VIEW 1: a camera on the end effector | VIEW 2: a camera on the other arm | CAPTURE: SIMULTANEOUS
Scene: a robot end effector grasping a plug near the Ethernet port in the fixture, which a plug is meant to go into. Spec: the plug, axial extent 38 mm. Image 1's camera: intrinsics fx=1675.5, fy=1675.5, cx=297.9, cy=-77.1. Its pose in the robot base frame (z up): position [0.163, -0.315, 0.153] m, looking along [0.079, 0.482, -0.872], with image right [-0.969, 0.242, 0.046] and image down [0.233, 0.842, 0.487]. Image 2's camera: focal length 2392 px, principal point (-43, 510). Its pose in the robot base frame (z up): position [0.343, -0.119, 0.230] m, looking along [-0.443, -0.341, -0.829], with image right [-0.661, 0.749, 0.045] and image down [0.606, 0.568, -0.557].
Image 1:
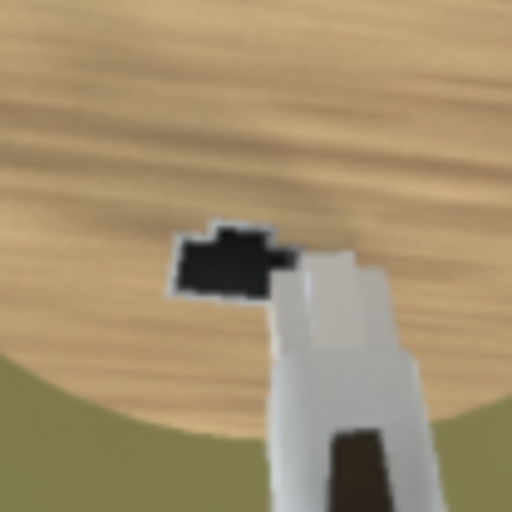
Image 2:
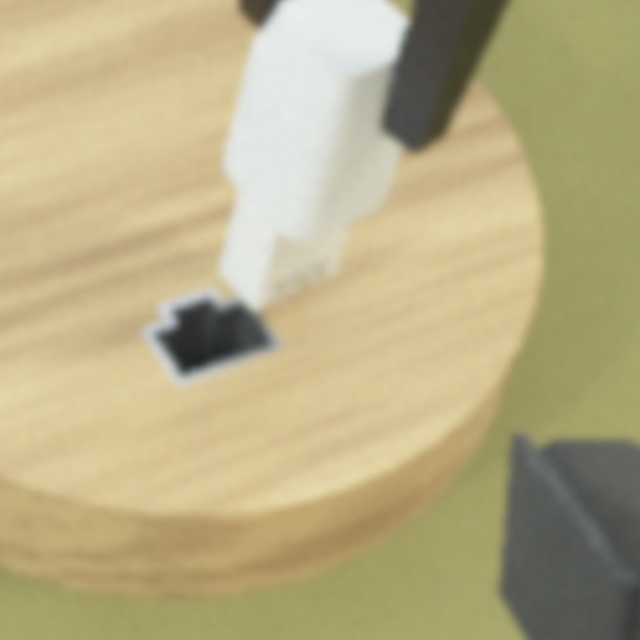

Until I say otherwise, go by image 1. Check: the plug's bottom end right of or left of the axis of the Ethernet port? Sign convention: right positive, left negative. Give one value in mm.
9.2

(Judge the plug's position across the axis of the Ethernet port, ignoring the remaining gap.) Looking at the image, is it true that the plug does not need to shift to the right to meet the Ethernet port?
Yes

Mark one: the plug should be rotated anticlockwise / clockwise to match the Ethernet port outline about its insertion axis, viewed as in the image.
clockwise

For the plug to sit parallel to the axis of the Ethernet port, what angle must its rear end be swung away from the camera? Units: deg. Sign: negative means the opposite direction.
-0.5

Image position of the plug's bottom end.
(326, 292)

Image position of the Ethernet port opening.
(235, 271)

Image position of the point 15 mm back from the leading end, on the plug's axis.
(341, 400)

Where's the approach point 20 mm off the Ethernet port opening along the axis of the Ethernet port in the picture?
(238, 412)

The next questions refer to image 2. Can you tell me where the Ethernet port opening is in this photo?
(212, 339)

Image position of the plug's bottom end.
(277, 273)

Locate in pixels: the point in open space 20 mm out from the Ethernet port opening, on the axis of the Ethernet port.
(237, 223)

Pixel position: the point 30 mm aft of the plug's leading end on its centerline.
(331, 84)

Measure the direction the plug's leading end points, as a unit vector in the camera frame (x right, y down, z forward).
[-0.08, 0.57, 0.82]

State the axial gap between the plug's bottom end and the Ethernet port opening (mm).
4.8 mm

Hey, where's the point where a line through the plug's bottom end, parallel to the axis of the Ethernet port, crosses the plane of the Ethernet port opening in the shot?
(270, 299)

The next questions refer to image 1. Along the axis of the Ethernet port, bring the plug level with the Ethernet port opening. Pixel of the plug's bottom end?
(323, 261)

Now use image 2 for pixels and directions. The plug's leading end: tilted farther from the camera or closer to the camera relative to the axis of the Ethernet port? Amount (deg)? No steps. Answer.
Closer, 1.2°
